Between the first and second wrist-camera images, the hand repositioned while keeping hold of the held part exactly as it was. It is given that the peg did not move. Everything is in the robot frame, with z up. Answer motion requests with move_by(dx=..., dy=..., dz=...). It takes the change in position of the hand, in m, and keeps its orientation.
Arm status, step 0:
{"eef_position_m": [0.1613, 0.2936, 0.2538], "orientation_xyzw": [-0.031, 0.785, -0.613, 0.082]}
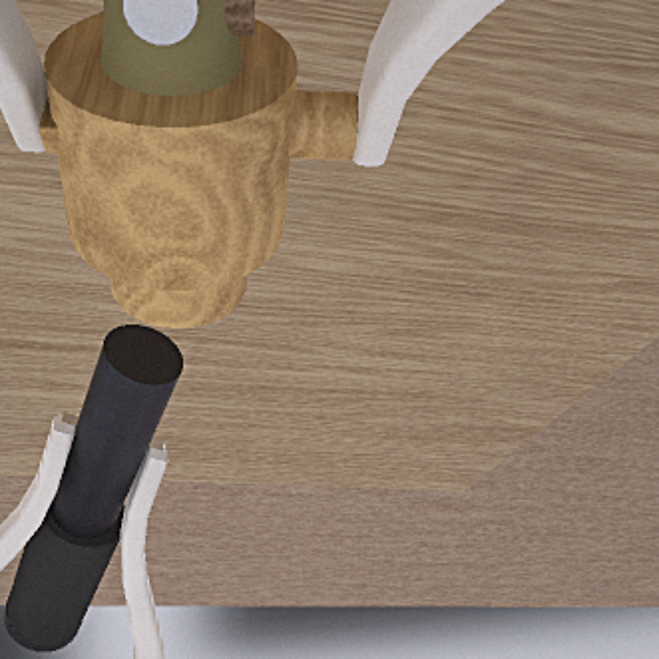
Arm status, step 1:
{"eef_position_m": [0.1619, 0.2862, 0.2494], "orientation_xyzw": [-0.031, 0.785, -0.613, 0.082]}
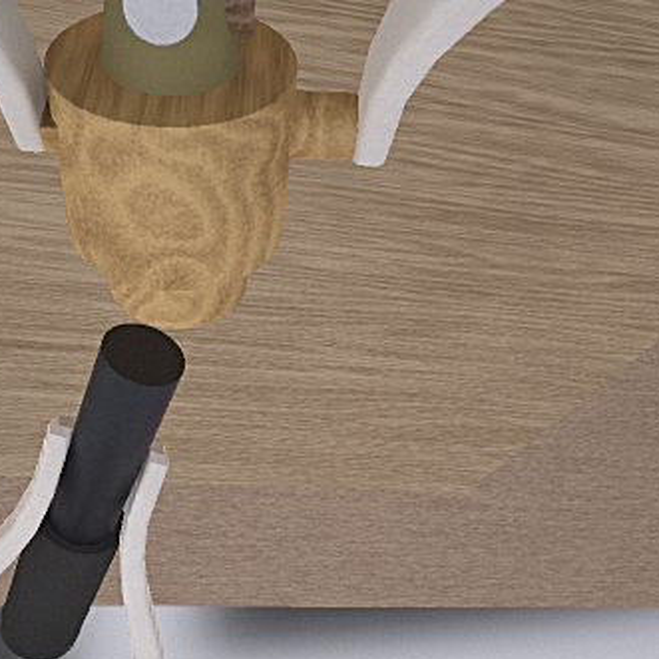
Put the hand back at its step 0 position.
move_by(dx=-0.0006, dy=0.0074, dz=0.0044)
